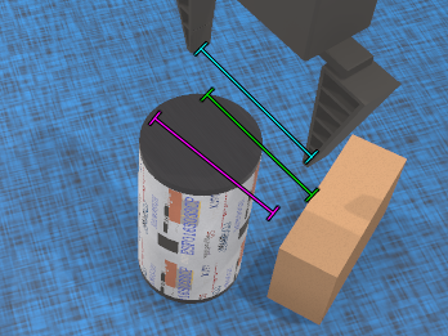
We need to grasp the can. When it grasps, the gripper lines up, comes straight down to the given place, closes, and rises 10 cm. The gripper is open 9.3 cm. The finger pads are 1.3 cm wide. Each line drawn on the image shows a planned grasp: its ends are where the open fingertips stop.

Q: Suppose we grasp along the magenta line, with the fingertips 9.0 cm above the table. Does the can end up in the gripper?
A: Yes
